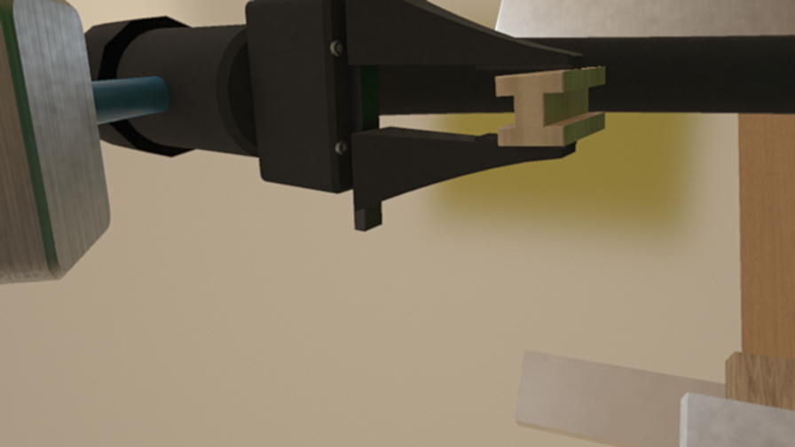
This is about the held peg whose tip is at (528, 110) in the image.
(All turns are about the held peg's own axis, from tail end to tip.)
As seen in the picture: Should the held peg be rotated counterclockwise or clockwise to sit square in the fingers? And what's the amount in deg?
5 degrees clockwise
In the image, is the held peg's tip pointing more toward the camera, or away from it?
Toward
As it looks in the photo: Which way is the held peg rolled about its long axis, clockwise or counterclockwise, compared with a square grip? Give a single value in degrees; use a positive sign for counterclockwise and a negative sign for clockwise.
5
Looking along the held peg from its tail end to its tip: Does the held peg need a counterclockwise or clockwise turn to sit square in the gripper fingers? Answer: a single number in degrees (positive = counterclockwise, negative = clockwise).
5
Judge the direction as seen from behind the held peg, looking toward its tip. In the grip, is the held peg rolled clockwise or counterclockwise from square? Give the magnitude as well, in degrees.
5 degrees clockwise
